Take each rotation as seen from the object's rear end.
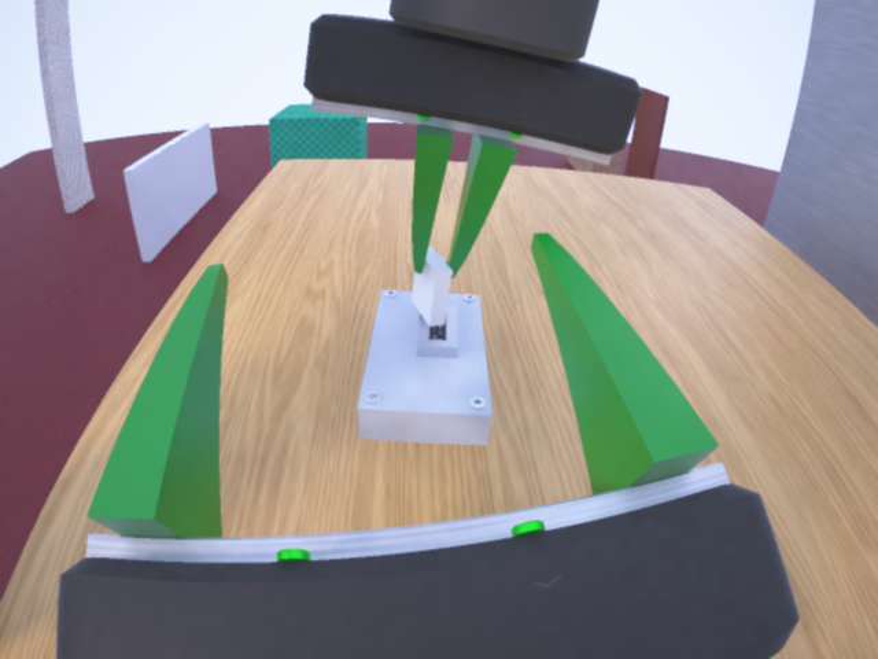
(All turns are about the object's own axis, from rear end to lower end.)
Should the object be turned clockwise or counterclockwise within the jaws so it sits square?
Clockwise
